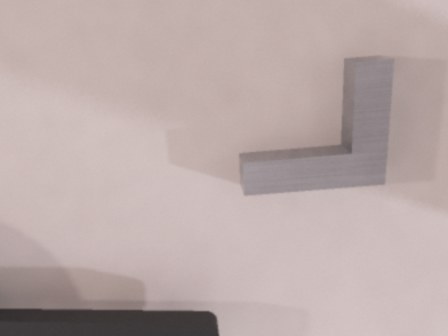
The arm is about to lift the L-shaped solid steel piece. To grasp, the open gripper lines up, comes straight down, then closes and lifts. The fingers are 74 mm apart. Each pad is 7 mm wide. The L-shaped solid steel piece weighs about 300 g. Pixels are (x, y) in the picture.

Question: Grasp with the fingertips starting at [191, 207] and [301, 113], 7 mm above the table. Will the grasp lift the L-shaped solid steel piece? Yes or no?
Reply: No
